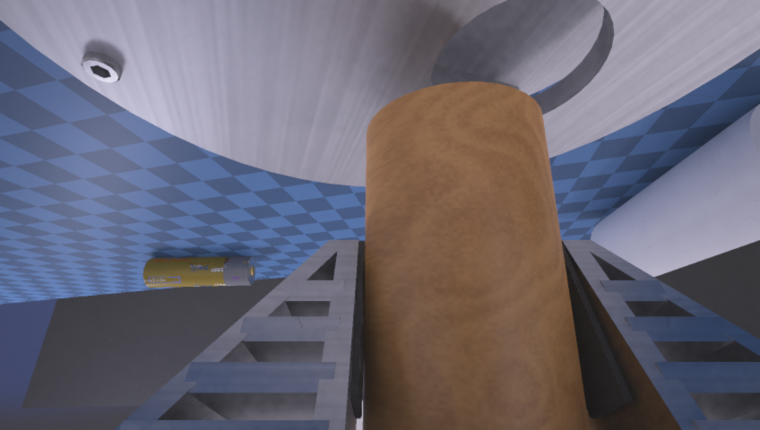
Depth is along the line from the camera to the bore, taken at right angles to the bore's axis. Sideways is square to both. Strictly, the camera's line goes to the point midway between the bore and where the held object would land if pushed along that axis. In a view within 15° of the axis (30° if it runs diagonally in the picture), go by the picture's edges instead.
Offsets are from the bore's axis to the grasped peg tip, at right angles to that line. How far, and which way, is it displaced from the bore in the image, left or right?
13 mm left
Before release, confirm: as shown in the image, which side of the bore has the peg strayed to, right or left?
Left
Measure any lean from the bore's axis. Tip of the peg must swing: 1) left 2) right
1
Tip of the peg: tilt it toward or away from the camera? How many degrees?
Away, 6.0°
